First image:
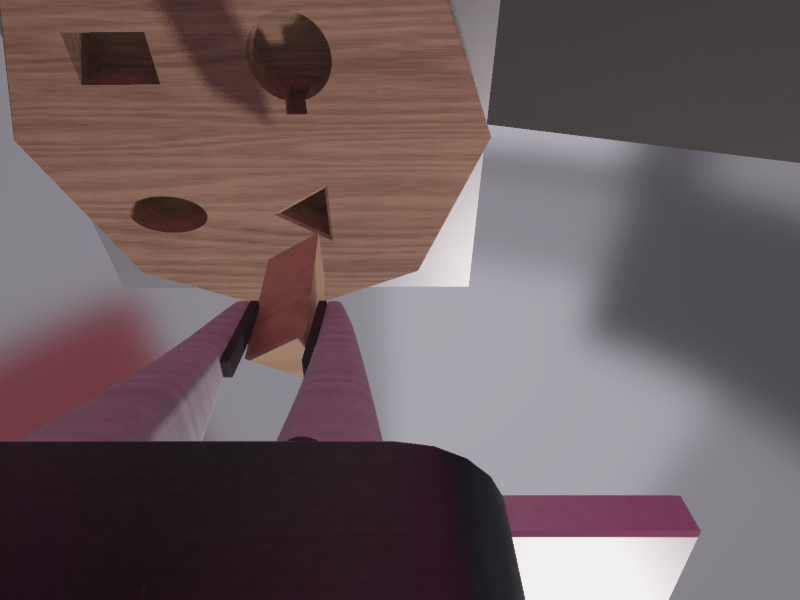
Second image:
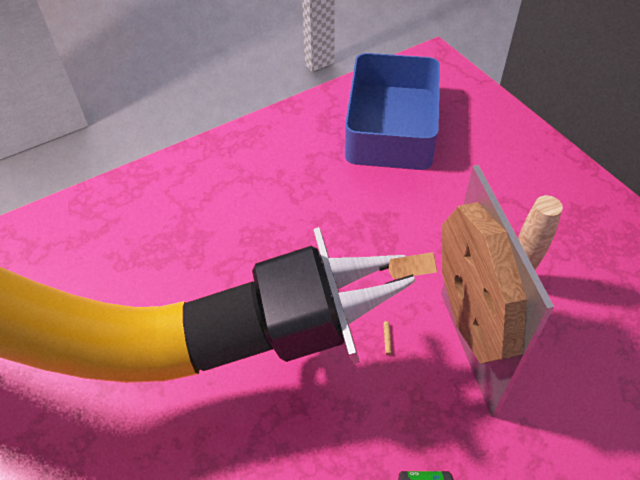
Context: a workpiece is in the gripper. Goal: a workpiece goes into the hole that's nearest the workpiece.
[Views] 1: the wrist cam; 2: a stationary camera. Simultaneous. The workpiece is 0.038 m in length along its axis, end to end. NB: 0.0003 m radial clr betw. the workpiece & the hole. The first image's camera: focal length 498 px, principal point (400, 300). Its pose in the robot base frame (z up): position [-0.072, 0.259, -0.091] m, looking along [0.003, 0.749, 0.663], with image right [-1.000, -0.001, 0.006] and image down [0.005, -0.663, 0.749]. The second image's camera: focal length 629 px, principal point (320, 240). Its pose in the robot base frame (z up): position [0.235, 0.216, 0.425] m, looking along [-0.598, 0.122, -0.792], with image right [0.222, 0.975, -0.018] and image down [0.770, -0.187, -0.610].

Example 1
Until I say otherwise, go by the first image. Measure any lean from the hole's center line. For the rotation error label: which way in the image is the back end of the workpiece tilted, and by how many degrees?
Right, 3°

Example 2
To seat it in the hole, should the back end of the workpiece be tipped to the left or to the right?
left

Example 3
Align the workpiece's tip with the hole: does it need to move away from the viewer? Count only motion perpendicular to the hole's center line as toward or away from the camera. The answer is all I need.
Yes

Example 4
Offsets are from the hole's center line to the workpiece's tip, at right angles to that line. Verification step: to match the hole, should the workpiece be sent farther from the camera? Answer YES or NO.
YES

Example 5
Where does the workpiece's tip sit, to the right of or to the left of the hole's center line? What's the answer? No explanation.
Right

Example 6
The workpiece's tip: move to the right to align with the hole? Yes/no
No

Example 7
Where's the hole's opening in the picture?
(311, 214)

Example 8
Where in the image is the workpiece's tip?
(304, 257)

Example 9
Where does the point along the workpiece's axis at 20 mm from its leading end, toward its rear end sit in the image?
(297, 305)

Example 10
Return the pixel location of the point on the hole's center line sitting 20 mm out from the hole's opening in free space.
(302, 250)

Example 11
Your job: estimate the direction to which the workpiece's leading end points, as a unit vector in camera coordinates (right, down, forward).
[-0.05, -0.66, 0.75]

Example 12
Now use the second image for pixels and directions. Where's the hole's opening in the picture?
(468, 255)

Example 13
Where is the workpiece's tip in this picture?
(434, 262)

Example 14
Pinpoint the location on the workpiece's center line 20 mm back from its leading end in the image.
(411, 266)

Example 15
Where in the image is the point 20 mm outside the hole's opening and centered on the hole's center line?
(445, 260)

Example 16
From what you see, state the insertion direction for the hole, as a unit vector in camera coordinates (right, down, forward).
[0.97, -0.19, 0.12]

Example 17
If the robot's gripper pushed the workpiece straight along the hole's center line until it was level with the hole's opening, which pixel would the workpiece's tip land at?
(466, 256)

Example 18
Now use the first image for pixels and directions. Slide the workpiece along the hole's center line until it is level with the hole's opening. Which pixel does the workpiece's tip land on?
(317, 204)
